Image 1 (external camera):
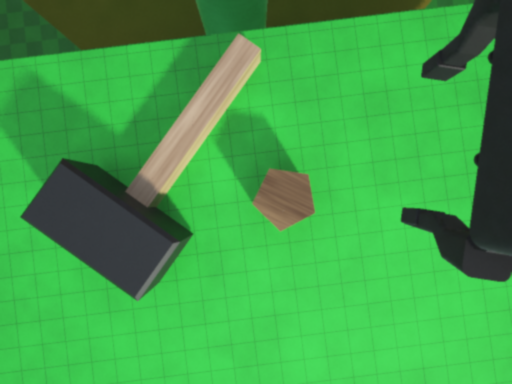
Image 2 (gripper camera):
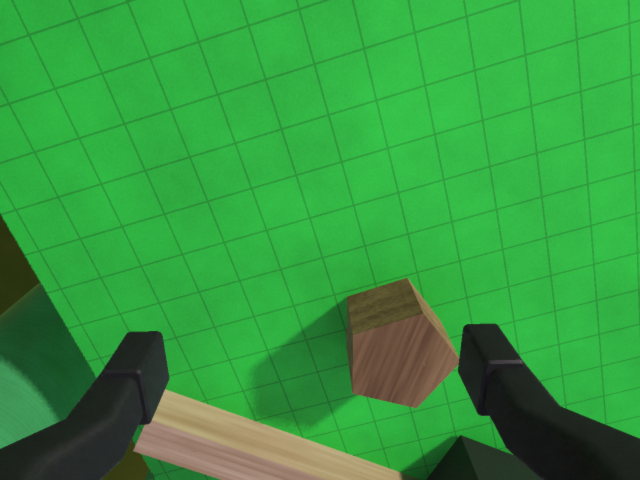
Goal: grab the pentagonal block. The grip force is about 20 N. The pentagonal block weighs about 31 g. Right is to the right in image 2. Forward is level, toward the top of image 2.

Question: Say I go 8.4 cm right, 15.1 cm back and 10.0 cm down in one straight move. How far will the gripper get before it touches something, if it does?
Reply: About 18.1 cm
